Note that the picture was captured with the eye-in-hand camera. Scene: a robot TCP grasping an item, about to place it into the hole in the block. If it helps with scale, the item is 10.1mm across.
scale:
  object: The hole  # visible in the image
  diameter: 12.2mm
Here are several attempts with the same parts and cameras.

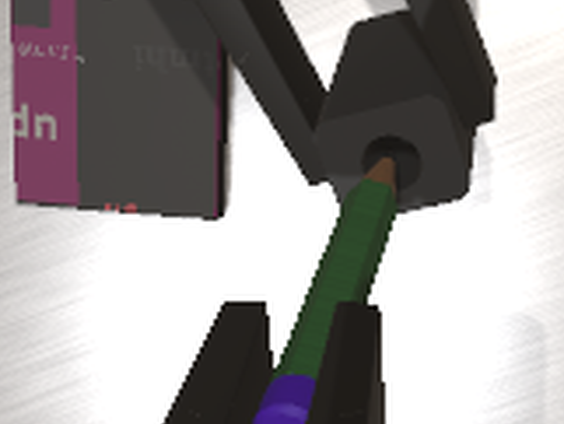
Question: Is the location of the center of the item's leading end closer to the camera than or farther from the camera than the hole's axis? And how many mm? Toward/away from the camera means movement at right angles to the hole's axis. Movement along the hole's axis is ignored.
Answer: closer, 2.9 mm
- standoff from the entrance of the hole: 1.4 mm

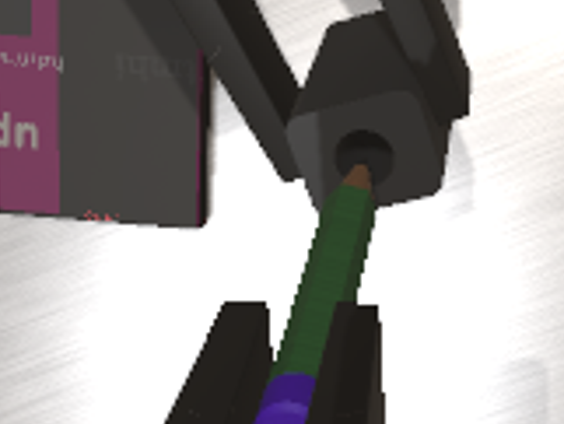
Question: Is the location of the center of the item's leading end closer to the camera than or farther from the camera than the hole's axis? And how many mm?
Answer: 0.0 mm
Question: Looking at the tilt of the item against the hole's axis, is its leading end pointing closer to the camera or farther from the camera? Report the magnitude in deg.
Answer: 0.0 degrees
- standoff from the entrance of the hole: 0.7 mm
